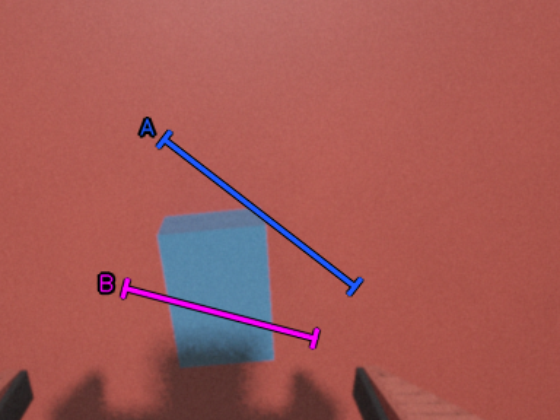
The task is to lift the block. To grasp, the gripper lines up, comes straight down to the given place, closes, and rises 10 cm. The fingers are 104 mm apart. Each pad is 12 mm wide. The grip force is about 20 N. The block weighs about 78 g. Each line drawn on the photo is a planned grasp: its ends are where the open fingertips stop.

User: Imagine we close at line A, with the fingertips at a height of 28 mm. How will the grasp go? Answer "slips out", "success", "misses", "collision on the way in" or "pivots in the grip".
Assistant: misses
